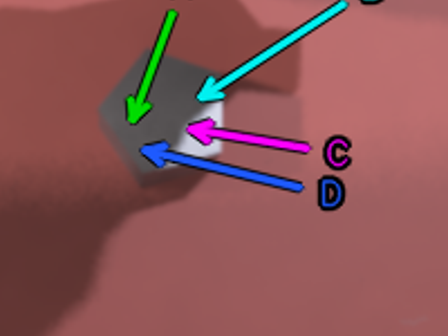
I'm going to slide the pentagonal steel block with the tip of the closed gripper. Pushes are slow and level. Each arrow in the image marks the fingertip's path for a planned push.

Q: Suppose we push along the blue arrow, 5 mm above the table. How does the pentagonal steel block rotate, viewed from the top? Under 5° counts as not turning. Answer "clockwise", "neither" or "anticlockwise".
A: clockwise
